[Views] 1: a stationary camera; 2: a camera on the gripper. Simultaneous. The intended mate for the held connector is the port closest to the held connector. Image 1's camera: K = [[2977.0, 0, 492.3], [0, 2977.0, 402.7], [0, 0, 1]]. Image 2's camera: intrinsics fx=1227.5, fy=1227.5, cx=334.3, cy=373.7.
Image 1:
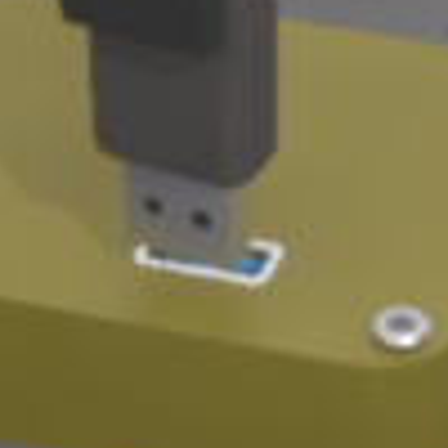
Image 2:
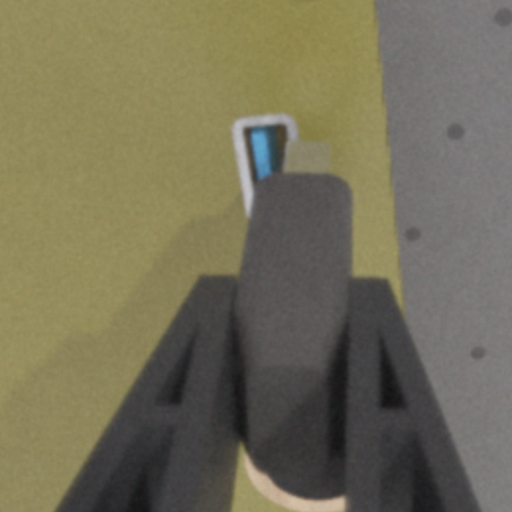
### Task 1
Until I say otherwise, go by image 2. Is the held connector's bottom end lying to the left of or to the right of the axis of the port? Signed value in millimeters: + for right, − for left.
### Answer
4
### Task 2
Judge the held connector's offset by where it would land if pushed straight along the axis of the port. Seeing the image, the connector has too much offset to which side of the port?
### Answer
The right
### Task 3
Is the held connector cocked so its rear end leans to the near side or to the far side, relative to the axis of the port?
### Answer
near side
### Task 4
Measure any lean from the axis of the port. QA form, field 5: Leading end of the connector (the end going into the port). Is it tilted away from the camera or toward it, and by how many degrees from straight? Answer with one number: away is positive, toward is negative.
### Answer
2°
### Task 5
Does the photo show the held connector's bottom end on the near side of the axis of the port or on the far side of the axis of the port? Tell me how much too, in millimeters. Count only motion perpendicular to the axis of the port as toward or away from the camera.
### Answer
1 mm to the near side
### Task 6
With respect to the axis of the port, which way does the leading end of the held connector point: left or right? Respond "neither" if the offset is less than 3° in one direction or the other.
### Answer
neither
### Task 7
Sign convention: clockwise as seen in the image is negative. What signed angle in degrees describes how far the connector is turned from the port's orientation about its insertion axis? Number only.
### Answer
-7
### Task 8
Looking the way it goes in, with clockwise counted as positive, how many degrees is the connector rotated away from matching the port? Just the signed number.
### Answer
+7
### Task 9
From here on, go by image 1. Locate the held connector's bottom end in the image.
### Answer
[189, 247]
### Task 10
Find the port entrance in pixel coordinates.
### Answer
[208, 254]
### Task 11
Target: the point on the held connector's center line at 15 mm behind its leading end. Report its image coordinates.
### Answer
[185, 122]
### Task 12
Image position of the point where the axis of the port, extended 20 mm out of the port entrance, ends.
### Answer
[196, 90]
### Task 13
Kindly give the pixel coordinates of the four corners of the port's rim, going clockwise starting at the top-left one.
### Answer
[160, 230], [274, 251], [257, 278], [143, 257]
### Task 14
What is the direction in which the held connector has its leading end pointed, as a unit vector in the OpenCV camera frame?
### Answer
[-0.04, 0.77, 0.64]
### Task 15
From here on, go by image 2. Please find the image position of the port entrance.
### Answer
[272, 175]
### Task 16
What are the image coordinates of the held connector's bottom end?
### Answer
[308, 191]
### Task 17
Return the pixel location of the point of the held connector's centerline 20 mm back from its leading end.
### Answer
[299, 290]
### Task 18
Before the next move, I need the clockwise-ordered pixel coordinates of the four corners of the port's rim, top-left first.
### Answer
[241, 126], [286, 122], [301, 221], [258, 225]
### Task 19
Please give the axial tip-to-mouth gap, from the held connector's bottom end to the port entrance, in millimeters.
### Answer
4
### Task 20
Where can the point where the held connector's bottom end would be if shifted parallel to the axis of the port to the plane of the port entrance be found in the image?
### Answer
[309, 174]
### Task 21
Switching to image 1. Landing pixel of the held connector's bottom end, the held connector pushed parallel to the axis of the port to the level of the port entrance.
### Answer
[191, 277]
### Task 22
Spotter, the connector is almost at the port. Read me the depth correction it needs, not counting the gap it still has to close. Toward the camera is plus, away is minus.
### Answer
-4 mm
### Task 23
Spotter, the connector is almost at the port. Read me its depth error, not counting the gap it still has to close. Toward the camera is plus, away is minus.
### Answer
+4 mm
